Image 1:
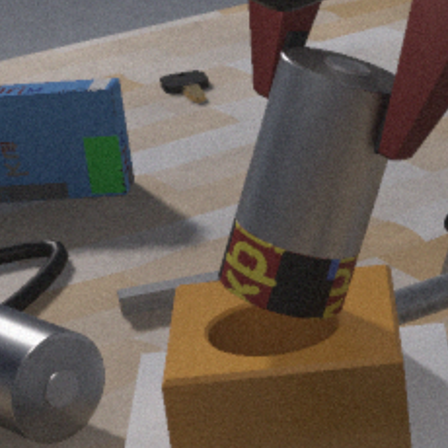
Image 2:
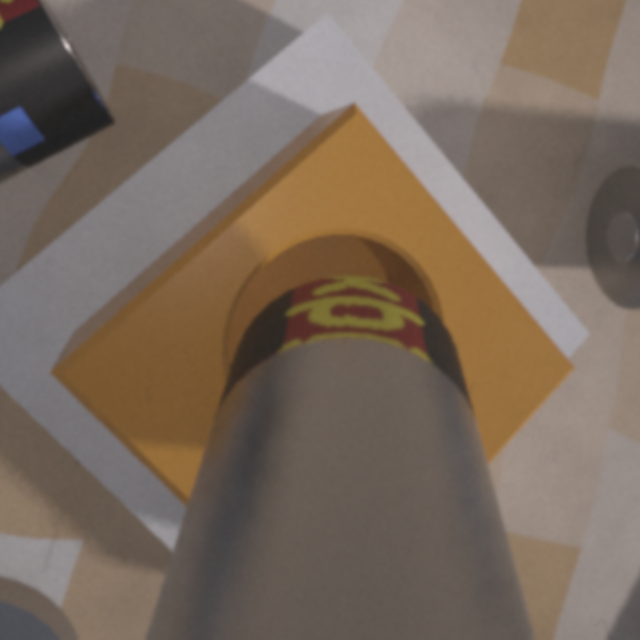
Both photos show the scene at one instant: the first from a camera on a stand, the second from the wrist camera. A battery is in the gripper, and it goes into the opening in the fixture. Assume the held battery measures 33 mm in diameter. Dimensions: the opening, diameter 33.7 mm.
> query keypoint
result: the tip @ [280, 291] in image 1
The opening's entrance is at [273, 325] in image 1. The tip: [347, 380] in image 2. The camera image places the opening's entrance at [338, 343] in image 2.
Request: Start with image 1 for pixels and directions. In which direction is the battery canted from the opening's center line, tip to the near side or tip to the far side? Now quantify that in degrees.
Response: 1 degree to the near side
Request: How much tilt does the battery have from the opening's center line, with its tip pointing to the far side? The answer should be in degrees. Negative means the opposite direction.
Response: -1
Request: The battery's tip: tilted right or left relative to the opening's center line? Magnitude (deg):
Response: 22 degrees left
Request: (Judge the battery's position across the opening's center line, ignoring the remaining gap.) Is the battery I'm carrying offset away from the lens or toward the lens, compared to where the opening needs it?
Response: It's offset away from the lens.
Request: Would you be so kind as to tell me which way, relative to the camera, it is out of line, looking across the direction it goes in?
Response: Away from the camera
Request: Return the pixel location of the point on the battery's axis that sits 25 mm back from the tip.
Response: [306, 202]
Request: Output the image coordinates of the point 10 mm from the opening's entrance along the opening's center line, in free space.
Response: [268, 290]
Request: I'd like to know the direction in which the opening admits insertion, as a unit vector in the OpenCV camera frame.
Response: [0.07, 0.92, 0.38]
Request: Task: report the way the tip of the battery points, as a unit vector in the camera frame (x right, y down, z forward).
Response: [-0.30, 0.91, 0.29]
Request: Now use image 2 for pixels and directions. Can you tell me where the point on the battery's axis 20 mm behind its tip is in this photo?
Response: [345, 479]
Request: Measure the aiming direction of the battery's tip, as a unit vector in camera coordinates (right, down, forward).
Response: [-0.03, -0.26, 0.97]
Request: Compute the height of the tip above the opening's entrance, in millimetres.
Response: 8
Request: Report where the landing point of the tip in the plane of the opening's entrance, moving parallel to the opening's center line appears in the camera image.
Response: [333, 364]
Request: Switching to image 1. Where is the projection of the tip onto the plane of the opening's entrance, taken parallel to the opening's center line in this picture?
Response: [283, 321]
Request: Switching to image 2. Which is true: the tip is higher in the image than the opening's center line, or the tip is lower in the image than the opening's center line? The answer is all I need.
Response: lower
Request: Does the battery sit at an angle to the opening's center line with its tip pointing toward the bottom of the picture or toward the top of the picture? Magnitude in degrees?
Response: 16 degrees up
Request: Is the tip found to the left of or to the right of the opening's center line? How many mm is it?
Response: 1 mm left
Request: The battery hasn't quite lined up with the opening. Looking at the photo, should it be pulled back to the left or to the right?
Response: It should be pulled back to the right.
